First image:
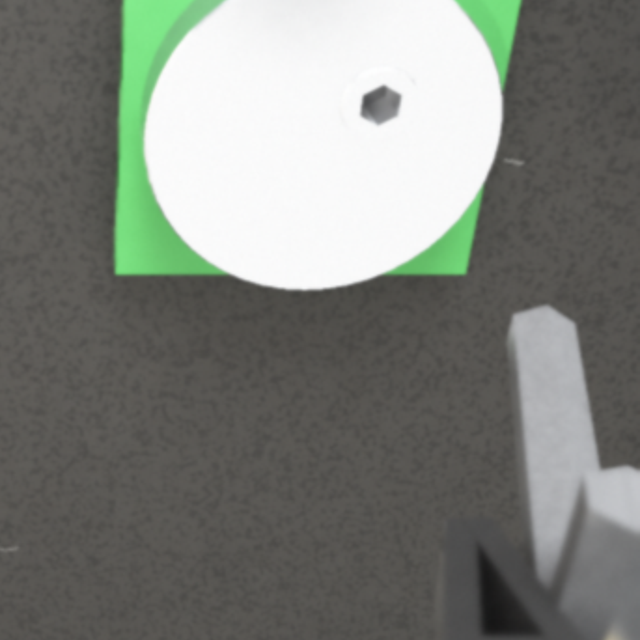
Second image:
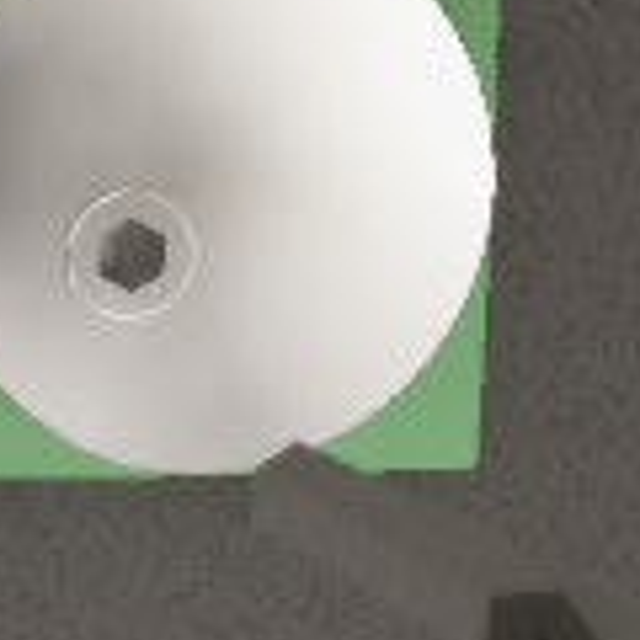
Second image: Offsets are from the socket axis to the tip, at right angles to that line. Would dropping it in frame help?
No
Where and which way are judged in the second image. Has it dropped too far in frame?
Yes
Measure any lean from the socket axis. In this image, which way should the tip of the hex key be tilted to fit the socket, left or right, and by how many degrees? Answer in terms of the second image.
Right, 16 degrees
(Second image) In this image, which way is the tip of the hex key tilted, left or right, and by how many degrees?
Left, 16 degrees
